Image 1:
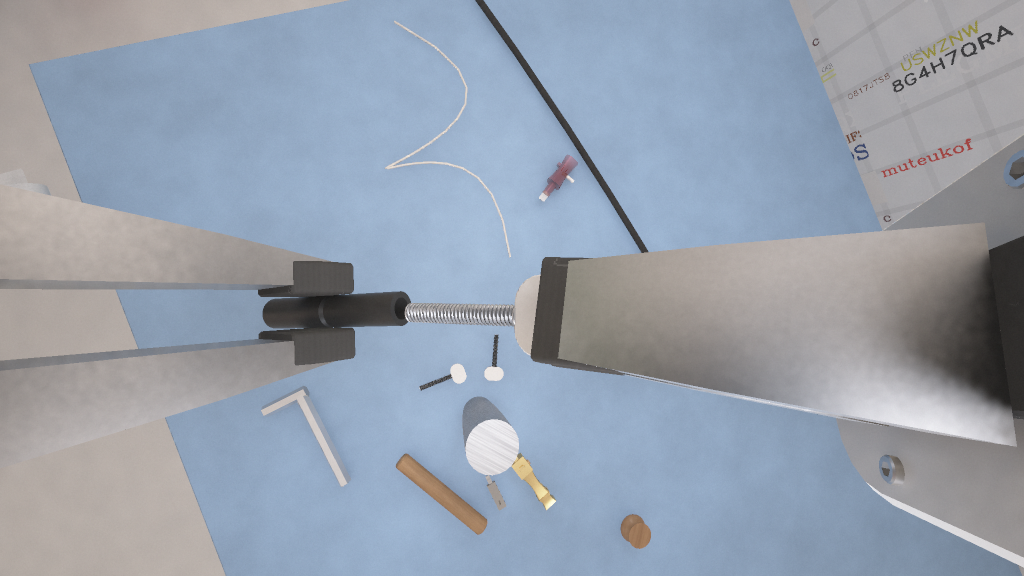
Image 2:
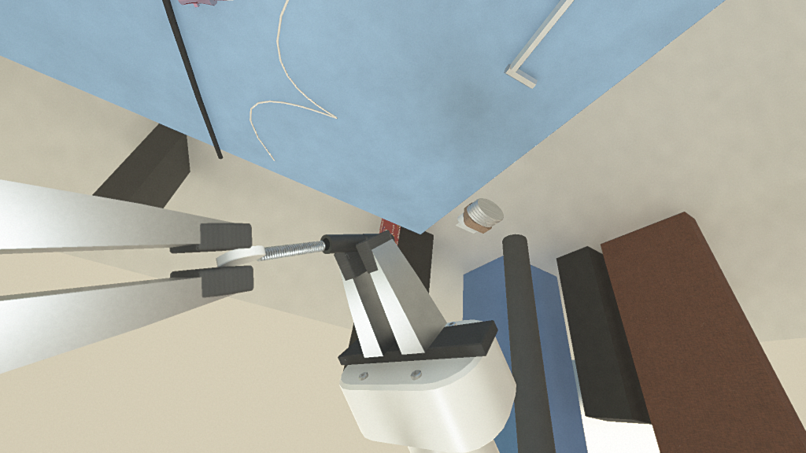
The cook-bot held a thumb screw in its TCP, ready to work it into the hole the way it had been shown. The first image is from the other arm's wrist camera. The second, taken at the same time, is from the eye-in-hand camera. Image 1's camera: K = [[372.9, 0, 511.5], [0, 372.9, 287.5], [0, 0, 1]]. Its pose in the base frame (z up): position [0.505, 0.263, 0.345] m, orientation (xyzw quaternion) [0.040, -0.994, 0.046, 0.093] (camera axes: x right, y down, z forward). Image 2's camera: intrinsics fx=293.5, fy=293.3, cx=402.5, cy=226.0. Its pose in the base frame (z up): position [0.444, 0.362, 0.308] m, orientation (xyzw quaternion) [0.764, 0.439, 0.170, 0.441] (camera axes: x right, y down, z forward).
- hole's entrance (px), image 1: x=401, y=308
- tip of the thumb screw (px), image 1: x=410, y=312
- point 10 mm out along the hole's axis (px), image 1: x=435, y=307
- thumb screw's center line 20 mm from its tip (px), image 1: x=480, y=314
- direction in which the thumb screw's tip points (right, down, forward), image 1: [-0.91, 0.00, 0.41]
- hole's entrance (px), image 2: x=325, y=244
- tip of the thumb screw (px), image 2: x=321, y=246
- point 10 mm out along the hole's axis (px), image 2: x=306, y=245
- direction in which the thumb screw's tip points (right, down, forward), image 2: [0.55, -0.05, 0.83]
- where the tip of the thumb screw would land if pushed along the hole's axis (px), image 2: x=327, y=245
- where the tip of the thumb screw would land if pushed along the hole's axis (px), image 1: x=399, y=312

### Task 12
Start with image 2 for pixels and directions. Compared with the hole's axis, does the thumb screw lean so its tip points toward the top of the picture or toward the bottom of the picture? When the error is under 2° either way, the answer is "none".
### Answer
up

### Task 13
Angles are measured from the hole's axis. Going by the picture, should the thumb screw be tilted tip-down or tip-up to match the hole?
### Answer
tip-down

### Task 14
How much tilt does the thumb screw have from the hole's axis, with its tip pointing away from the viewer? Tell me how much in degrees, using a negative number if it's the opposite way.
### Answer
4

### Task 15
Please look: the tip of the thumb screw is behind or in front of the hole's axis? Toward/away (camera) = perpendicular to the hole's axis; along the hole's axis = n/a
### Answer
in front

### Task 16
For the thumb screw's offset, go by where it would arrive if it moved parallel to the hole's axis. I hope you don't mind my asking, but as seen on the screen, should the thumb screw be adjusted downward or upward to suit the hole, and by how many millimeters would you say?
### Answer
Upward, 0.7 mm

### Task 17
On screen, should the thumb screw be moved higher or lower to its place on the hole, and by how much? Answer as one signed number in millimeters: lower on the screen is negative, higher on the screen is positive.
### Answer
+0.7 mm

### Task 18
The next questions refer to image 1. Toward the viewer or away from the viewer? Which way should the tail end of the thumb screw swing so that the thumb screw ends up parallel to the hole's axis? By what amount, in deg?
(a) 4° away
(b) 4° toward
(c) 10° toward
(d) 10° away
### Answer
a

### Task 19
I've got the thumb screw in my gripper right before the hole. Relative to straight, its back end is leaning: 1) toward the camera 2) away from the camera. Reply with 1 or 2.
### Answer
1

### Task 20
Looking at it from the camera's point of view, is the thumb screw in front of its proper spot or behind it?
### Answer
front
